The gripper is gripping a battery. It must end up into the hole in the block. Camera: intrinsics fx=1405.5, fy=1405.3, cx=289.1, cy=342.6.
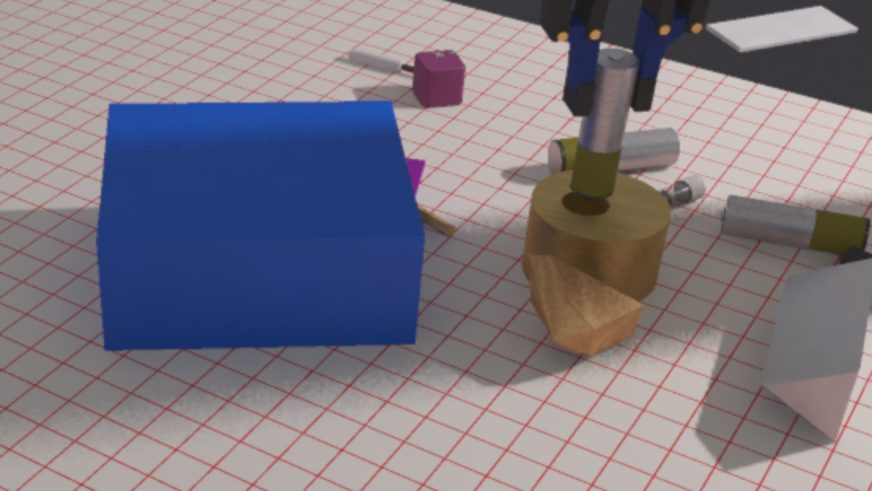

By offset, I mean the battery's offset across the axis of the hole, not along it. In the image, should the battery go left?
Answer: Yes
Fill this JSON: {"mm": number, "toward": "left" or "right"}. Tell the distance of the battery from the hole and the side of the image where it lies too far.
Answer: {"mm": 1.8, "toward": "right"}
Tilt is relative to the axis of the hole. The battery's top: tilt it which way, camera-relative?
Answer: Away from the camera.
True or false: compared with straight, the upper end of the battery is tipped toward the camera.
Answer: True
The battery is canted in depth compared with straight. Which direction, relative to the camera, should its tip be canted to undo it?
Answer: Toward the camera
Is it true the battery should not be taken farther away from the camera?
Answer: Yes
